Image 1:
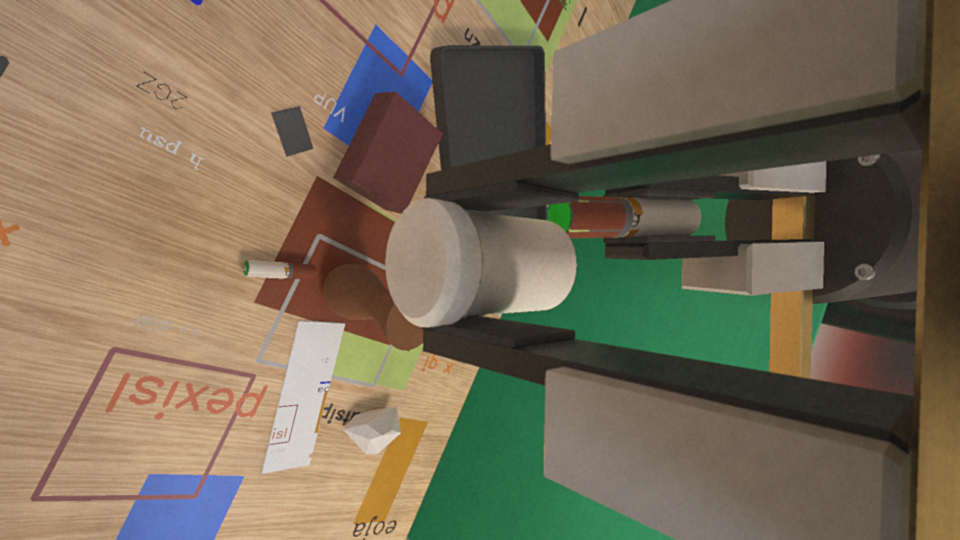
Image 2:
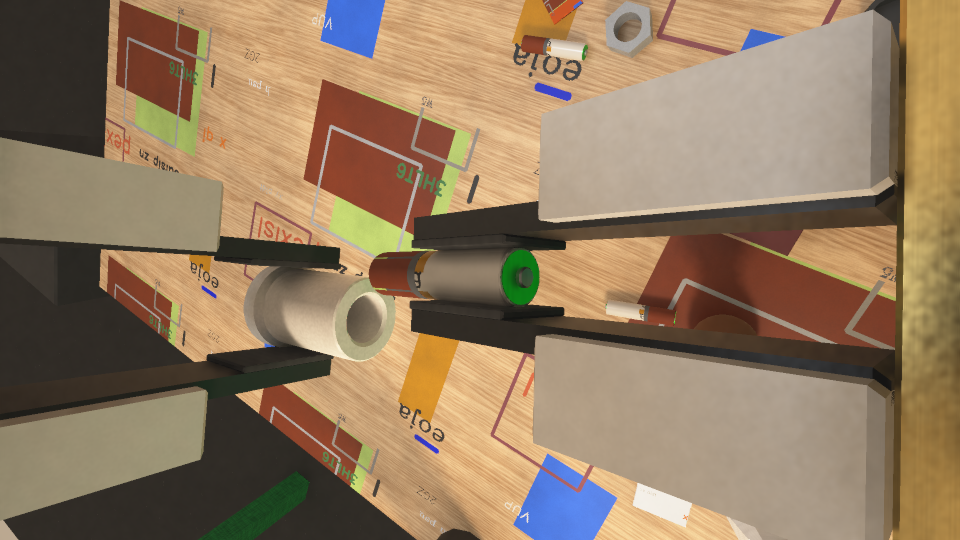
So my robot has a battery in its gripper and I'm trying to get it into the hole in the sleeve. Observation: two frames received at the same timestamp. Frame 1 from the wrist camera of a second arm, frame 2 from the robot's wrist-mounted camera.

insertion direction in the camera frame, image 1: [-0.76, -0.01, -0.65]
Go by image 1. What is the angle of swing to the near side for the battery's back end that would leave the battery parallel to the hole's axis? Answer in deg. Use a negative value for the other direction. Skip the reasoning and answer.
-15.2
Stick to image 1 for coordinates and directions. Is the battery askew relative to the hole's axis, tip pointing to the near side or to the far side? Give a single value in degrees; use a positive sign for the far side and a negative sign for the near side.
15.2
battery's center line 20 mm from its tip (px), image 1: [621, 217]
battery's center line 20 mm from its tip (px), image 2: [437, 275]
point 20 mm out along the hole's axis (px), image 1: [591, 266]
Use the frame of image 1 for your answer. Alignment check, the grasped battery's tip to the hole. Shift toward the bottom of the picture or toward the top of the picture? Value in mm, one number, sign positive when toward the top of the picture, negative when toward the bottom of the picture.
-12.0
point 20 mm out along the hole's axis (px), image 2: [430, 331]
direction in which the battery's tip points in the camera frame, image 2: [-0.68, -0.01, 0.74]
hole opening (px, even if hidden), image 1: [541, 265]
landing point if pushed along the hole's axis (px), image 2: [370, 271]
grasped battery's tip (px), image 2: [387, 273]
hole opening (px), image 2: [367, 319]
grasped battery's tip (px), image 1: [559, 216]
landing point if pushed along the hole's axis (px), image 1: [543, 214]
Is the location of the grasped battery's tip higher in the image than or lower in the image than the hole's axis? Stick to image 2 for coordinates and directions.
higher
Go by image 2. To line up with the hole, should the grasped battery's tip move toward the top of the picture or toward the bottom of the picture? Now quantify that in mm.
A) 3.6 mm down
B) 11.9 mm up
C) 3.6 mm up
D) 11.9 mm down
D
